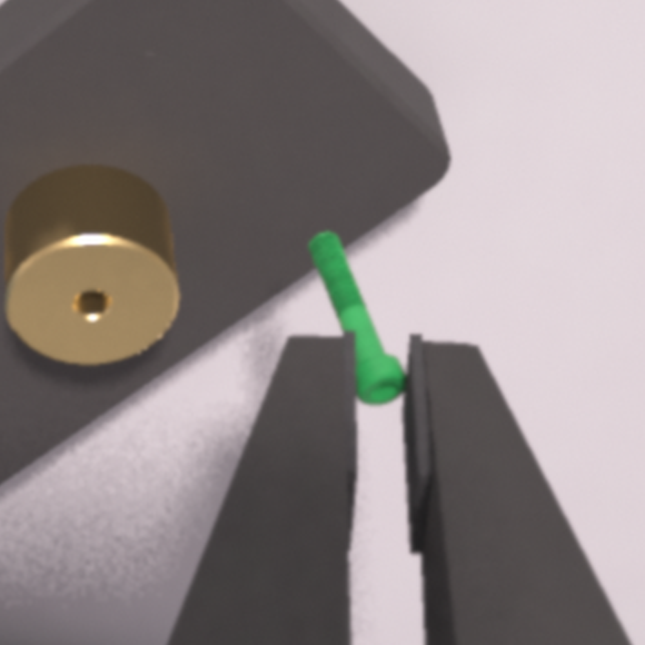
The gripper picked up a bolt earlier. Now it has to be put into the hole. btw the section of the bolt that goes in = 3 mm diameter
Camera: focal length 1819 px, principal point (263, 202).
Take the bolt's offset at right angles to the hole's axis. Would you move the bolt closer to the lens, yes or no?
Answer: No
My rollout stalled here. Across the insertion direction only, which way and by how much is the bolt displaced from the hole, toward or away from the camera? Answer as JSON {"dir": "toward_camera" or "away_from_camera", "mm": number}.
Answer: {"dir": "toward_camera", "mm": 12.1}
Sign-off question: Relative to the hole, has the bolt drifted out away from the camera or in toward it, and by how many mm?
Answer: In toward the camera, 12.1 mm
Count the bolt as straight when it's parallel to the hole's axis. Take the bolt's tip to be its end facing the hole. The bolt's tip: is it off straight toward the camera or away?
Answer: Toward, by 9°.
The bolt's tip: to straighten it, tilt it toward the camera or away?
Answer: Away, by 9°.
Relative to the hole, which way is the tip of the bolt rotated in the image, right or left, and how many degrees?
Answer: Left, 9 degrees
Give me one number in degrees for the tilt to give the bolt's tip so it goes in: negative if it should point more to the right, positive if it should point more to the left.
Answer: -9°
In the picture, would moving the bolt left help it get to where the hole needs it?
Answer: Yes
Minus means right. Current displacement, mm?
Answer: -22.9 mm
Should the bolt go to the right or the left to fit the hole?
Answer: It should go to the left.
